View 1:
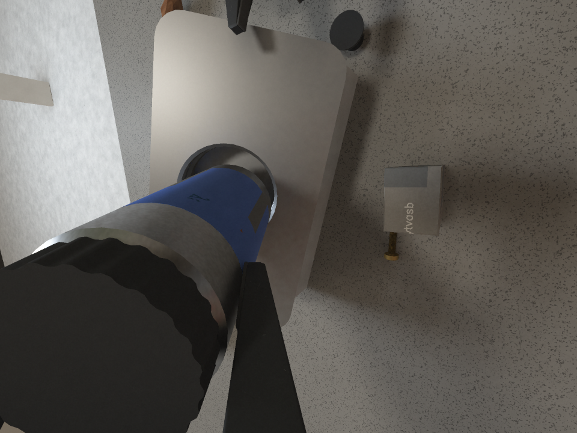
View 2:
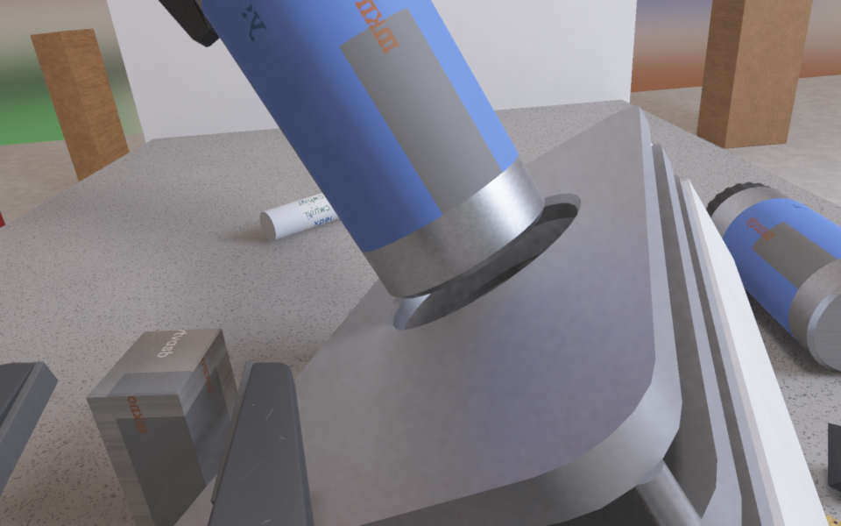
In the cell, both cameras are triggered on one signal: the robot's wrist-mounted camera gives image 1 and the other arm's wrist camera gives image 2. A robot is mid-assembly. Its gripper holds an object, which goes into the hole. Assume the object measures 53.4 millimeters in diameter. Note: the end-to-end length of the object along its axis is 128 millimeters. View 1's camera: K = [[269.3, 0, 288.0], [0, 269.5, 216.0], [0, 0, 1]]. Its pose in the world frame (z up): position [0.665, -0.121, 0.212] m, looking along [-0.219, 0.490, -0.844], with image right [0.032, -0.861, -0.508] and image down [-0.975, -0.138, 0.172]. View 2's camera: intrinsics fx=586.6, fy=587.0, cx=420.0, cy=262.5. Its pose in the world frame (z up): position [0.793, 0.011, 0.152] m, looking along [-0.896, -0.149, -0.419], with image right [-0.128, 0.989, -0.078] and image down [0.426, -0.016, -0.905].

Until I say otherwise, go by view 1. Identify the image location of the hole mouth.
(226, 195)

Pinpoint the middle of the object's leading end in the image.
(230, 205)

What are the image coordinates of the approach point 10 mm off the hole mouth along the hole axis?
(223, 199)

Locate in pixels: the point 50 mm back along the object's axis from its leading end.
(205, 233)

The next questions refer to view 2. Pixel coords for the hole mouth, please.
(477, 258)

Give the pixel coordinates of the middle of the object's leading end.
(467, 250)

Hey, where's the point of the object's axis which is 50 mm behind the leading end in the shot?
(376, 102)

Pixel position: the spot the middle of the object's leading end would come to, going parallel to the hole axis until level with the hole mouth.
(471, 255)

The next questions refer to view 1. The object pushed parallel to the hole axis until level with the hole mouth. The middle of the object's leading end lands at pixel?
(231, 204)

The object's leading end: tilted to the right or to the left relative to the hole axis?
Right

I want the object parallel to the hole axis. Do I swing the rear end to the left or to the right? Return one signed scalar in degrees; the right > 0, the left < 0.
+2

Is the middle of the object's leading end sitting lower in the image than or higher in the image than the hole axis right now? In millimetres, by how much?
Lower, 6.1 mm

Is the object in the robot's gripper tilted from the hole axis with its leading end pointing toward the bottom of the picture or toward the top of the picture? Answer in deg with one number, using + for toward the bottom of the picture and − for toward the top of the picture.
0

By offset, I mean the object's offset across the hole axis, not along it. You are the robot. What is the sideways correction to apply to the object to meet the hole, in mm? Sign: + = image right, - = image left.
-2.6 mm
